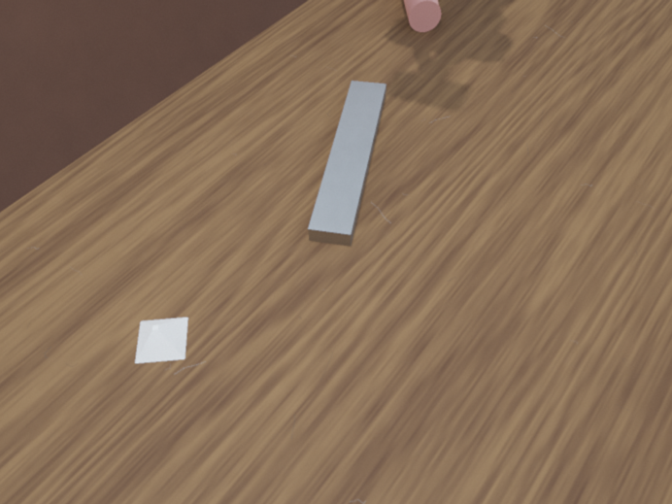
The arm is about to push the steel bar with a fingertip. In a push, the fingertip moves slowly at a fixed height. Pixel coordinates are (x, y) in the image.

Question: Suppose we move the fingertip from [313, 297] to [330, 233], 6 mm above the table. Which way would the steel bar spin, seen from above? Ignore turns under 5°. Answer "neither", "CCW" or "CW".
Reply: neither
